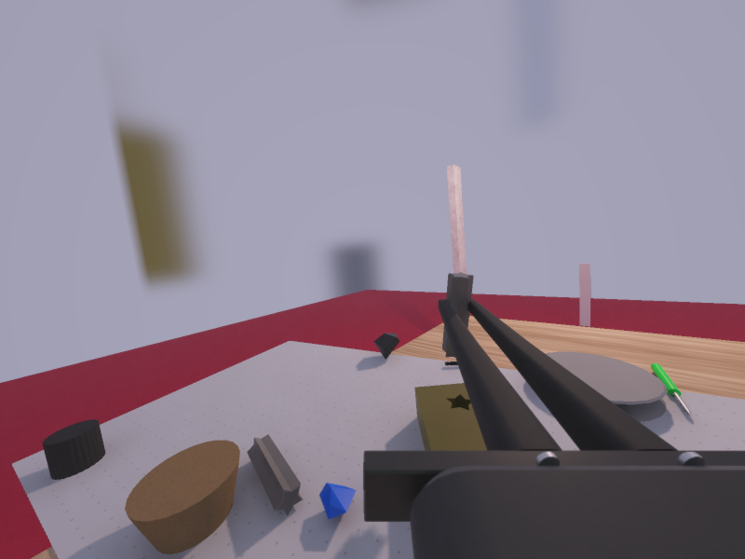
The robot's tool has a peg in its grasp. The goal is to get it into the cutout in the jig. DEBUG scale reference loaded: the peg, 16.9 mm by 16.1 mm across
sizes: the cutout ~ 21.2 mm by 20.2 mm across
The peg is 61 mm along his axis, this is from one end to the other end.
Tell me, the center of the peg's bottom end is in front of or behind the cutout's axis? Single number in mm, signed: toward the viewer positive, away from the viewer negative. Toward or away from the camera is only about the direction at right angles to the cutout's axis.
-4

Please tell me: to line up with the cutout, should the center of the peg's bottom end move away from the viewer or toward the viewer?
toward

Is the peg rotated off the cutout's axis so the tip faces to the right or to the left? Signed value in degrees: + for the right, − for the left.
-8

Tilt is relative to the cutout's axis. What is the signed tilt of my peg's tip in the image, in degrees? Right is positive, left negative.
-8°

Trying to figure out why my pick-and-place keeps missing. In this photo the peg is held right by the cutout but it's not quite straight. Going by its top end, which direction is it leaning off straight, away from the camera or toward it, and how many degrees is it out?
Toward the camera, 8°
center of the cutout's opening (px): x=460, y=402
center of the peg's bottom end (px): x=453, y=353
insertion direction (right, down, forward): [0.10, 0.99, 0.11]
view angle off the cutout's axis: 58°
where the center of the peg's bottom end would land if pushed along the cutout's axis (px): x=456, y=398
